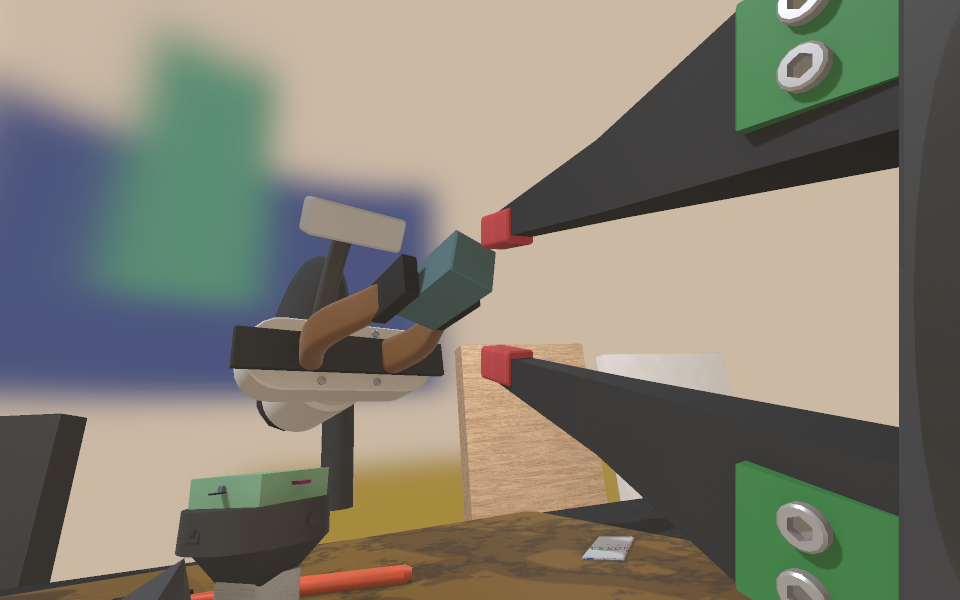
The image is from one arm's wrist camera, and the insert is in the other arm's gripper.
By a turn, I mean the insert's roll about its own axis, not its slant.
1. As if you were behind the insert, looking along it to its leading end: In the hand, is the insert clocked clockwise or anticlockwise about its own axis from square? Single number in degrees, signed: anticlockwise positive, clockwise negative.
+16

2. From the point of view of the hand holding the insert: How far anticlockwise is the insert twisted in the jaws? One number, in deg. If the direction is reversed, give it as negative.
+16
